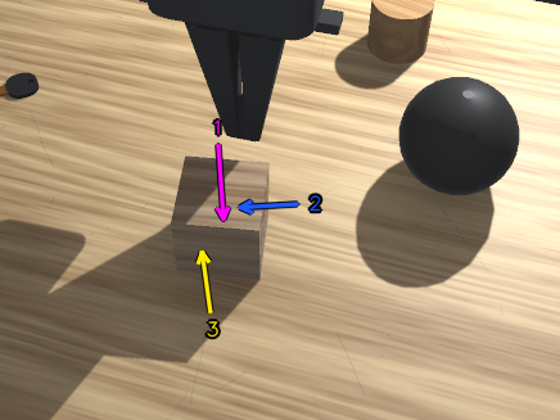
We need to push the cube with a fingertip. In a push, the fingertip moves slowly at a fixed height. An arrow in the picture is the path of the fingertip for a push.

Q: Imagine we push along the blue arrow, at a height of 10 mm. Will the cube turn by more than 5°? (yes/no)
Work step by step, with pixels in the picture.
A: The push goes from (296, 204) to (240, 207).
In the picture, it goes mostly left.
The center of mass is at (222, 218). Projected to the push's height, it's at (223, 232).
The push's line passes above the center of mass.
Pushing left, above the center of mass, turns it counterclockwise.
Answer: yes
